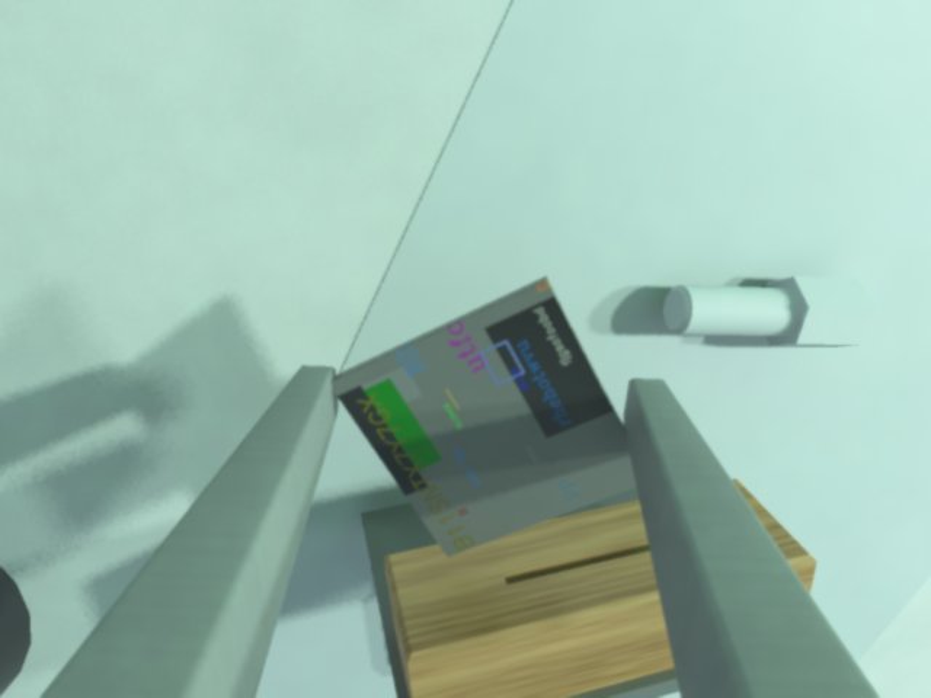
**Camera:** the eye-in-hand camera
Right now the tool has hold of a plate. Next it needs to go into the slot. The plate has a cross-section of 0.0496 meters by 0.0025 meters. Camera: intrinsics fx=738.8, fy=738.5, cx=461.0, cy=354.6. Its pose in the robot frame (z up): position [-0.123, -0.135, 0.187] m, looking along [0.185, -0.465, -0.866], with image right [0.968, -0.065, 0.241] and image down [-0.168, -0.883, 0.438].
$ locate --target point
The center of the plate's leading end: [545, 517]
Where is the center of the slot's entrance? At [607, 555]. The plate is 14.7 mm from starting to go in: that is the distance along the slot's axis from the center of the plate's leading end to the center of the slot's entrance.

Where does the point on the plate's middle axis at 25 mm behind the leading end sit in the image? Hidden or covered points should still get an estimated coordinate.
[494, 432]
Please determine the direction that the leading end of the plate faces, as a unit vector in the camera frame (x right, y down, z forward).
[0.47, 0.80, 0.37]
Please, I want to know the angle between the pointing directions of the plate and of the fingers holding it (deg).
94°
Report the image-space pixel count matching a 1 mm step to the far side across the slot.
3.0
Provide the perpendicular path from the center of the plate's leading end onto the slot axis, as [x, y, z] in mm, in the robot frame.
[15.0, 0.0, 0.9]
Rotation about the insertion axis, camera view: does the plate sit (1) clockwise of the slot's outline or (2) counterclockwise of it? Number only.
1
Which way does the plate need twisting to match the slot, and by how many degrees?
Counterclockwise, 17°
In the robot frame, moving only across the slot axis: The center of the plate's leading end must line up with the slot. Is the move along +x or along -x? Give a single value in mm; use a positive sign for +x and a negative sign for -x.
15.0
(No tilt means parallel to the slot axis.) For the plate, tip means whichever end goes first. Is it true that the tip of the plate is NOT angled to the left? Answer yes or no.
yes
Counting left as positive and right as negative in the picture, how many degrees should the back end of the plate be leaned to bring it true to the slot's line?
-25°
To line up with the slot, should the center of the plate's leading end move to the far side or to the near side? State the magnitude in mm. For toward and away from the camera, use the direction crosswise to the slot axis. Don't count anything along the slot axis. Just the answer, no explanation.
Far side, 4.9 mm
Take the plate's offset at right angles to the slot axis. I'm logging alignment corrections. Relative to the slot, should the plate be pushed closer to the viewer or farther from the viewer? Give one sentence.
It should be pushed farther from the viewer.
